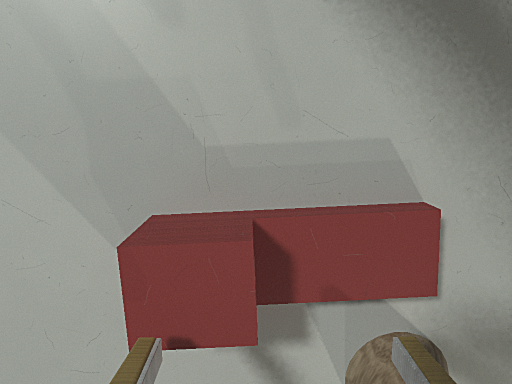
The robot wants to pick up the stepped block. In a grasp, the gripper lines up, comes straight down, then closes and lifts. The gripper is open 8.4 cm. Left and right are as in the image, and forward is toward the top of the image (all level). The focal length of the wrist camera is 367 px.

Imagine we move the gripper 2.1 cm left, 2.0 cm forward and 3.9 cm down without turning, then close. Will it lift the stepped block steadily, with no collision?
Yes

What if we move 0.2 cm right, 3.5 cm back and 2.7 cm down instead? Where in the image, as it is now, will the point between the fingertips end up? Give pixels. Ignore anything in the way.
(276, 382)

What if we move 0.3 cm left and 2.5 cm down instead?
(266, 314)

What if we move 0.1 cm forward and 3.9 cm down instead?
(271, 296)

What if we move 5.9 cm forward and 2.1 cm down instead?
(275, 179)
